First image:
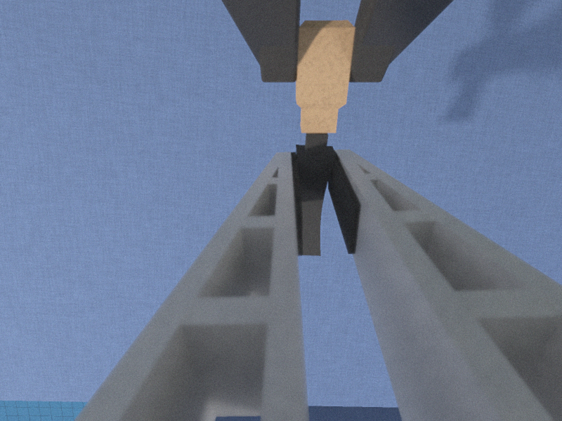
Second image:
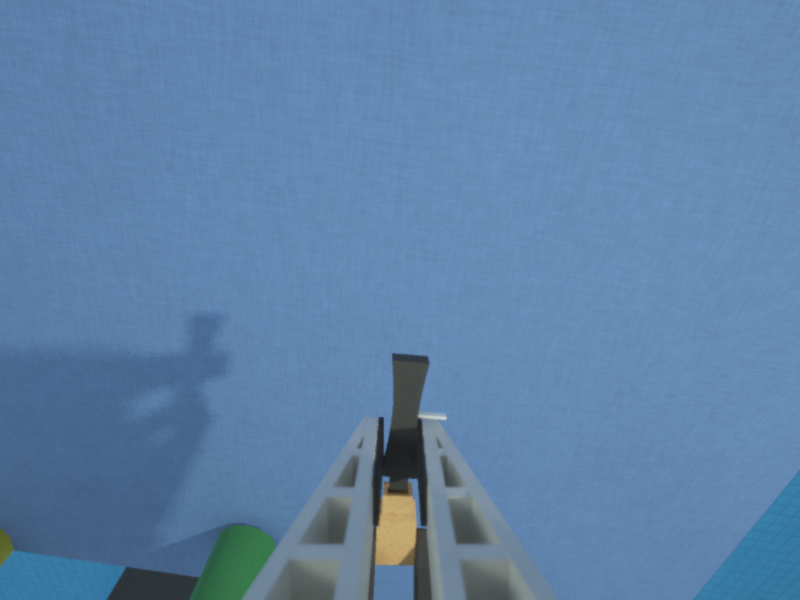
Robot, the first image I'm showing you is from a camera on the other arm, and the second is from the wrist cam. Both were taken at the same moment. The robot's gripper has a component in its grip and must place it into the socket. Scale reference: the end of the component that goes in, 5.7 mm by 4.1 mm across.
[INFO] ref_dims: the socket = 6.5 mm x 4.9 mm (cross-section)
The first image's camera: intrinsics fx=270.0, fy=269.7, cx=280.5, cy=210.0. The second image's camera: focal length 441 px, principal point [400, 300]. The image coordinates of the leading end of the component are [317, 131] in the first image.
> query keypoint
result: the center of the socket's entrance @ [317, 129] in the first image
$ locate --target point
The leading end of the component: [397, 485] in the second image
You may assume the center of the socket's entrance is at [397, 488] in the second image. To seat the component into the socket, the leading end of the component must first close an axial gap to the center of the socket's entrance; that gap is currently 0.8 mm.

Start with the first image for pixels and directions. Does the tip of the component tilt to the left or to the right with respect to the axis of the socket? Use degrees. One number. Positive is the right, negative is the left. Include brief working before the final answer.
Tip at [317, 131]
30 mm back along its center line: [307, 221]
If it were straight, that would be at [311, 222]
The difference has a component of 4.0 px to the left
At about 3.03 px/mm, that's 4.0 / 3.03 = 1.3 mm
Its rear end leans asin(1.3 / 30) = 2° that way, so its tip points to the right
So: 2
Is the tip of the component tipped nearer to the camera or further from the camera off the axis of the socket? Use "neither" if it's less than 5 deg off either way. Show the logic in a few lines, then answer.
Tip at [317, 131]
30 mm back along its center line: [307, 221]
If it were straight, that would be at [311, 222]
The difference has a component of 0.5 px further from the camera
At about 1.66 px/mm, that's 0.5 / 1.66 = 0.3 mm
Its rear end leans asin(0.3 / 30) = 1° that way, so its tip points nearer to the camera
So: neither
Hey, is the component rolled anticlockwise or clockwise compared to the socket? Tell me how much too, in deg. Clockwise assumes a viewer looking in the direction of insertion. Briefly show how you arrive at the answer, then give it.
Across its tip, its midline runs from [306, 131] to [327, 132]
Matched to the socket, that would run from [306, 131] to [327, 132]
So it's rolled about 0°
So: 0 deg
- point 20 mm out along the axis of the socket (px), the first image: [313, 194]
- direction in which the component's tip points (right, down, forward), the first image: [0.04, -0.85, -0.53]
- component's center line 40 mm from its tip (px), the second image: [410, 363]
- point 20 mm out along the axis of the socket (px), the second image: [401, 429]
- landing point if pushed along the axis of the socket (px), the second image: [397, 488]
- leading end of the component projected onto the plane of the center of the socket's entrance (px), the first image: [317, 128]
